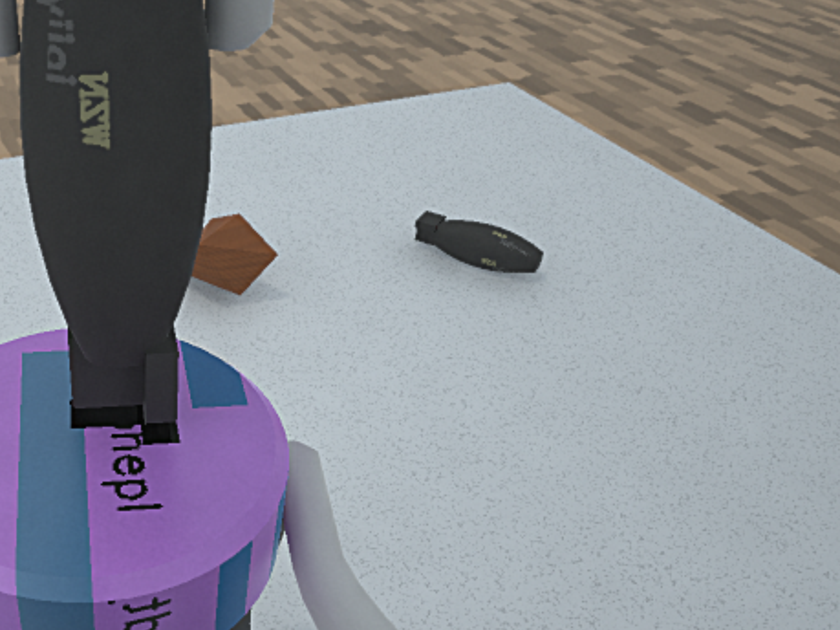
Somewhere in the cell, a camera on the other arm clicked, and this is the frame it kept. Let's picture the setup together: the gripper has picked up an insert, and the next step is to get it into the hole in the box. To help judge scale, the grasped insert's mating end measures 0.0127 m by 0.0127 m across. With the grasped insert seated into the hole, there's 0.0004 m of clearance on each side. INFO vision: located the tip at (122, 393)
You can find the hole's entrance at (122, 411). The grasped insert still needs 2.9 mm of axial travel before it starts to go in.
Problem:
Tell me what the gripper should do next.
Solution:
It's lined up and straight, so guide it straight in.
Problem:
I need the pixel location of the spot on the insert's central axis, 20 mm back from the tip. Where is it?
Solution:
(118, 256)
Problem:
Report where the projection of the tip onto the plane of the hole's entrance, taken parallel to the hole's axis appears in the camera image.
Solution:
(122, 411)
